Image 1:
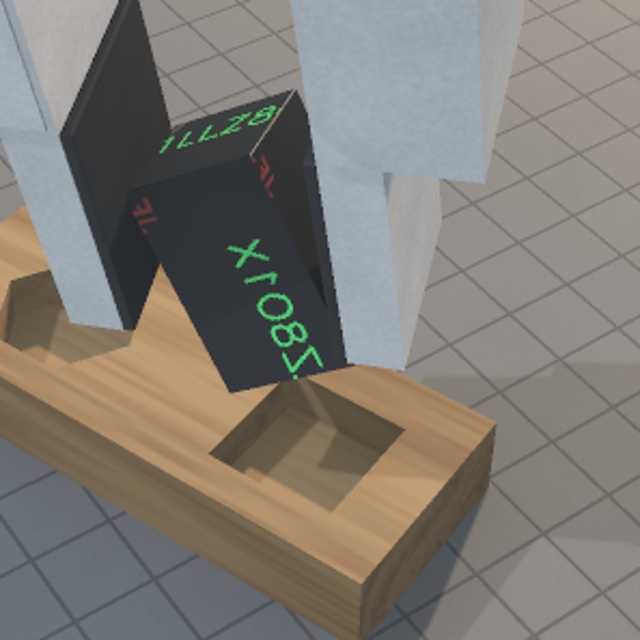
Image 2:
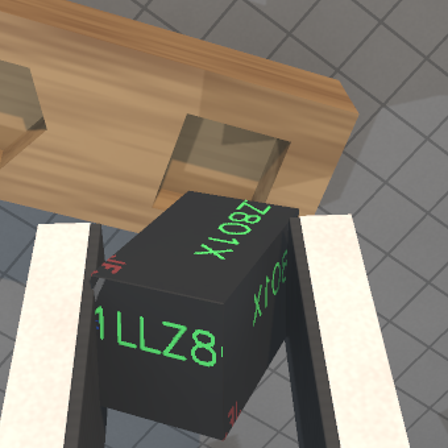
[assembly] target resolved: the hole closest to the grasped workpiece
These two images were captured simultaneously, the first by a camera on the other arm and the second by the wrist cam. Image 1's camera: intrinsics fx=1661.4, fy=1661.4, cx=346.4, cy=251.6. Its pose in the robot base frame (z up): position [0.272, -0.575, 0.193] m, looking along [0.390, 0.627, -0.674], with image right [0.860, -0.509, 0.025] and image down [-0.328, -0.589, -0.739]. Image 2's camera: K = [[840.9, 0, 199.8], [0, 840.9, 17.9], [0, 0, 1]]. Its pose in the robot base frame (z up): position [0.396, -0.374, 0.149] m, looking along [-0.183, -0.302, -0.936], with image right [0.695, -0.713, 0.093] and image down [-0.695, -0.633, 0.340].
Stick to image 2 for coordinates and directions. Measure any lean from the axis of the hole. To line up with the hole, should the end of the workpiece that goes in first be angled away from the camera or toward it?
toward
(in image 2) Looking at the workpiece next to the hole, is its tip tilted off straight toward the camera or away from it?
Its tip is tilted off away from the camera.
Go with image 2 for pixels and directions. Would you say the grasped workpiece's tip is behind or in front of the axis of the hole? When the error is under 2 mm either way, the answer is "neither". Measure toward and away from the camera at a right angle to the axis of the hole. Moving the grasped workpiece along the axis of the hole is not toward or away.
neither
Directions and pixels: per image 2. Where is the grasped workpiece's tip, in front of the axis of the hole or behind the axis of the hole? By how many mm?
2 mm behind
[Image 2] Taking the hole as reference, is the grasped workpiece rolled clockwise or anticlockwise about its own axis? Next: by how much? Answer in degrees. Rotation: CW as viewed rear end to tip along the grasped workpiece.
21 degrees anticlockwise
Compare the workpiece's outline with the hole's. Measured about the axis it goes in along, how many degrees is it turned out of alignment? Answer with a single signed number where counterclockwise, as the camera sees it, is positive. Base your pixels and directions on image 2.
+21 degrees
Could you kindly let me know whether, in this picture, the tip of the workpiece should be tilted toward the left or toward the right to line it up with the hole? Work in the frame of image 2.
The tip should be tilted toward the left.
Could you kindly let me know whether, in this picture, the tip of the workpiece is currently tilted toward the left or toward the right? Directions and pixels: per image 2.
The tip is tilted toward the right.
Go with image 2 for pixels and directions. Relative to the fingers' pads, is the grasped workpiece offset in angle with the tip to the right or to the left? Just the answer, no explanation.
Right
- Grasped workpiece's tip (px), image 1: (312, 340)
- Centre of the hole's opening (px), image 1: (307, 441)
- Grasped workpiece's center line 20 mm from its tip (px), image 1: (247, 213)
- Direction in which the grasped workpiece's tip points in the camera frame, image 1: [0.40, 0.83, 0.39]
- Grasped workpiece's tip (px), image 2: (242, 253)
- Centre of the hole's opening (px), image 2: (220, 175)
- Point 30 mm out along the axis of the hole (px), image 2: (244, 278)
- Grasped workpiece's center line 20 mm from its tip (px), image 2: (190, 314)
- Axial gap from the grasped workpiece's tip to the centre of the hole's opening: 22 mm
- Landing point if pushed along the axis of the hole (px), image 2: (225, 181)
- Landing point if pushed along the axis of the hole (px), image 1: (310, 450)
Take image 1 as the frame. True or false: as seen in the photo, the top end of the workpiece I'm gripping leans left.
True
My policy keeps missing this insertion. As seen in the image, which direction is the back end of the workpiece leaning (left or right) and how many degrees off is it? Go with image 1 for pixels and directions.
Left, 25 degrees
